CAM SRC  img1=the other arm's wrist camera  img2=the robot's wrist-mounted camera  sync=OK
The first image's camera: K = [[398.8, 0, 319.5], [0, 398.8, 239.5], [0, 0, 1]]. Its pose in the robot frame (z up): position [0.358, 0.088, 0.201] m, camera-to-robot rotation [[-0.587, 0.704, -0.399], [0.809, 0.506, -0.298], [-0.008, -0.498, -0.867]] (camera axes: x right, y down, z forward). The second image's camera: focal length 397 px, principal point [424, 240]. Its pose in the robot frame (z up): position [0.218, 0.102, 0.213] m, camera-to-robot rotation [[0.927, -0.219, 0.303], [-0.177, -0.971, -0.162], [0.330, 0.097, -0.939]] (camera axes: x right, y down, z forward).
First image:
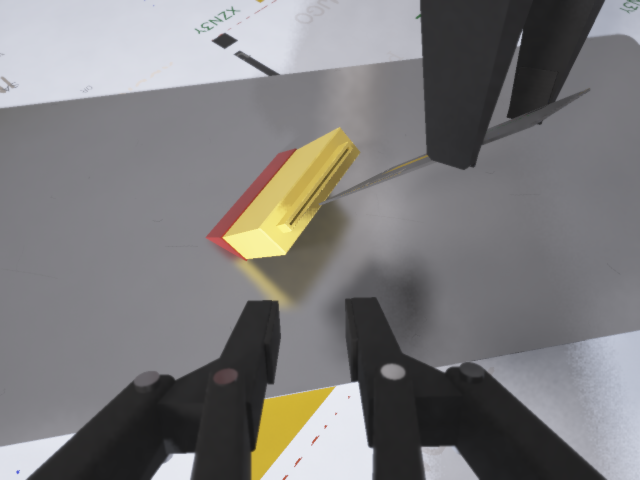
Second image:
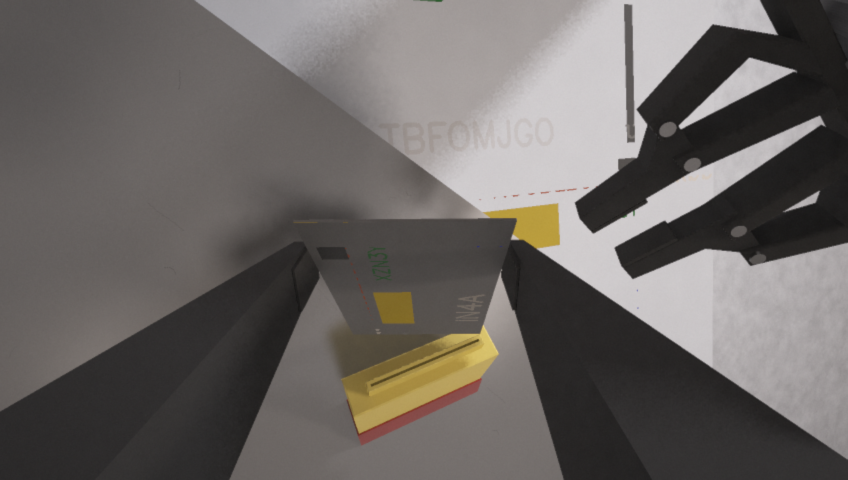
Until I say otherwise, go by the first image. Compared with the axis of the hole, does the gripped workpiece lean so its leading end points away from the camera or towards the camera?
Towards
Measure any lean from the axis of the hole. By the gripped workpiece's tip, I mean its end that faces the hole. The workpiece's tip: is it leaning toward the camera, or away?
toward
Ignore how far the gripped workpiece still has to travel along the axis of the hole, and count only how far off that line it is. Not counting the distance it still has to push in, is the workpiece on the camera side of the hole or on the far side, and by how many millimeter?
On the far side, 6.8 mm.
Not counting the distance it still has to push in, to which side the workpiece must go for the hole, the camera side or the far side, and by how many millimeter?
To the camera side, 6.8 mm.
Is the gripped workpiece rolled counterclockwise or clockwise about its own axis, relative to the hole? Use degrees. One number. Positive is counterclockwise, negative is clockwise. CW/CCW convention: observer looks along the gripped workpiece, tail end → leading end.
-24.0
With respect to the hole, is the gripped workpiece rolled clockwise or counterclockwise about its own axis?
Clockwise
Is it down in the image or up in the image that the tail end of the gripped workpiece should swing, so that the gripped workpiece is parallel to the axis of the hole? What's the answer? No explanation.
Down
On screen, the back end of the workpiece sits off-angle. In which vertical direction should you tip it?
Down
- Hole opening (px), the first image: [321, 183]
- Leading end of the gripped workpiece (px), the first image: [359, 184]
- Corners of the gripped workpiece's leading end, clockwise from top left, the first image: [320, 202], [391, 167], [391, 169], [321, 204]
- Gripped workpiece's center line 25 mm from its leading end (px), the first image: [401, 168]
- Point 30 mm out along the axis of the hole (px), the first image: [361, 169]
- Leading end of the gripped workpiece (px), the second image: [416, 333]
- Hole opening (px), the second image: [427, 361]
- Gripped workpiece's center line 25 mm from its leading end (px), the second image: [414, 312]
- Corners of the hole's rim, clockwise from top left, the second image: [372, 383], [476, 339], [477, 341], [373, 385]
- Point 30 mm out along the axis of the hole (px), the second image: [434, 339]
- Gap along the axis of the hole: 18.2 mm
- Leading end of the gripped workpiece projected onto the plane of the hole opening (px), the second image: [413, 347]
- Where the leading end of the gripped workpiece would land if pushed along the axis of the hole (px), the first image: [335, 191]
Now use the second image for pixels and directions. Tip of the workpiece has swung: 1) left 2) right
2
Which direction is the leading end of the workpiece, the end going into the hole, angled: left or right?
right
